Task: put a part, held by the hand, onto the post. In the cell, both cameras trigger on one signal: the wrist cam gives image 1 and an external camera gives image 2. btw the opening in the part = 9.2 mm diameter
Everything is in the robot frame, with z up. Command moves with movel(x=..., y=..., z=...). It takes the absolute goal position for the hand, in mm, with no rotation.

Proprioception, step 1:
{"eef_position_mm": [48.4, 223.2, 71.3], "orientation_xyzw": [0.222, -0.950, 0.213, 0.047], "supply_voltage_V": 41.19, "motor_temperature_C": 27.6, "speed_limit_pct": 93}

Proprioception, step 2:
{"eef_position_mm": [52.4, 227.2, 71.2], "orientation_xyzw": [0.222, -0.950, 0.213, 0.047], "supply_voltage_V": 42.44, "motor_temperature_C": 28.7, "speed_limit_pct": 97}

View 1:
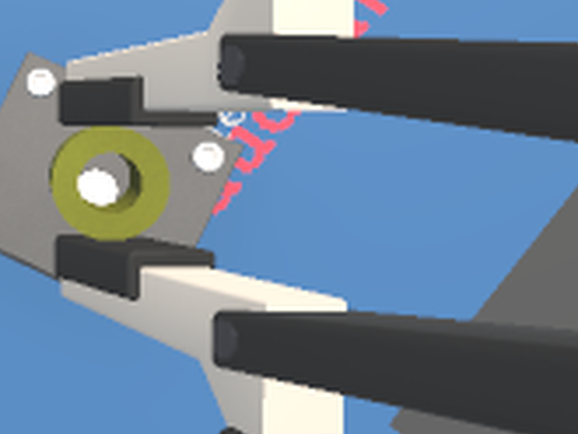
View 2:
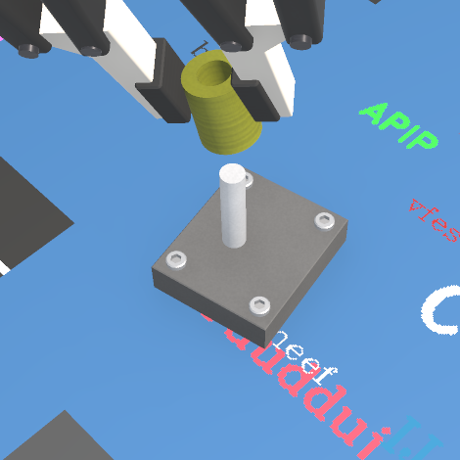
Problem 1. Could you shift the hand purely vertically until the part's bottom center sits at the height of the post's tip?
movel(x=52.4, y=227.2, z=53.5)
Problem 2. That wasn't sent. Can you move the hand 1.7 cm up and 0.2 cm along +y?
movel(x=52.4, y=229.2, z=88.2)
